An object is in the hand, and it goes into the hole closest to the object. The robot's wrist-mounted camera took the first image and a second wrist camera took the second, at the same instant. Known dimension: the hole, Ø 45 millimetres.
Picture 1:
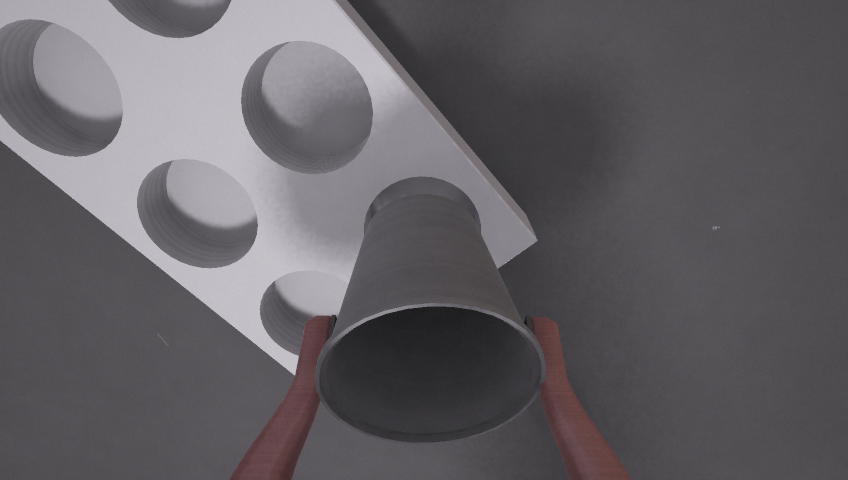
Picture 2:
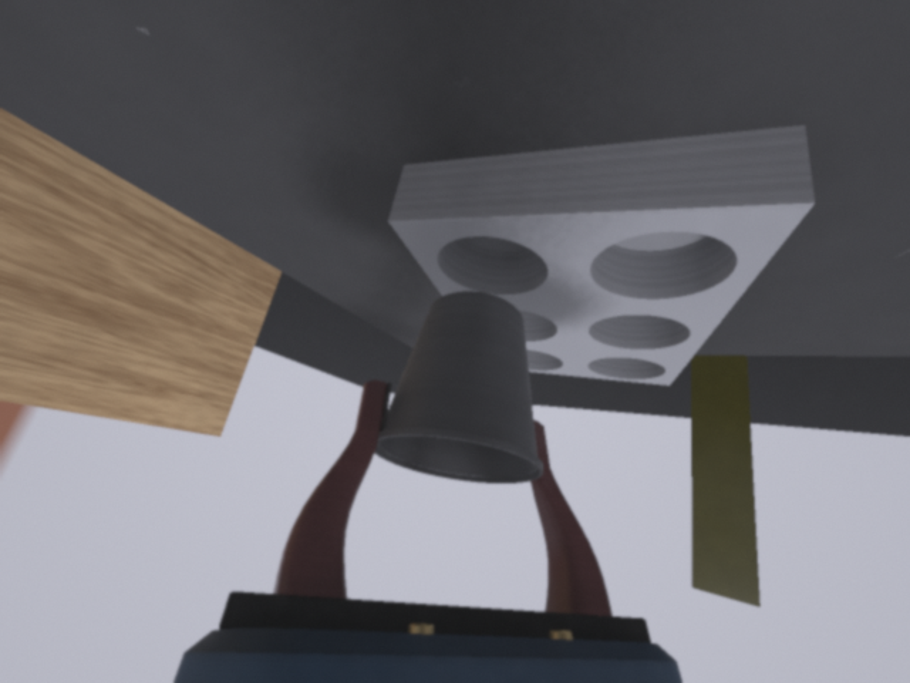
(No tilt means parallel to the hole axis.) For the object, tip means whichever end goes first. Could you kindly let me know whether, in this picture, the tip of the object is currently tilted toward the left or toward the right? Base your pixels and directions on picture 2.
The tip is tilted toward the left.

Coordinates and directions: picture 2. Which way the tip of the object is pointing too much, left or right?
It points too much to the left.

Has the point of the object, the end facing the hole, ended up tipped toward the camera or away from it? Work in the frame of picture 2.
Away from it

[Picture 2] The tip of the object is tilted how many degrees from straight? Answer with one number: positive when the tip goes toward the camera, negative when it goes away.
-12°

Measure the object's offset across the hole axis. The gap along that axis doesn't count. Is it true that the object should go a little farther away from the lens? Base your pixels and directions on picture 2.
No

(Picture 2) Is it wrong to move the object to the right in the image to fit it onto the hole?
No
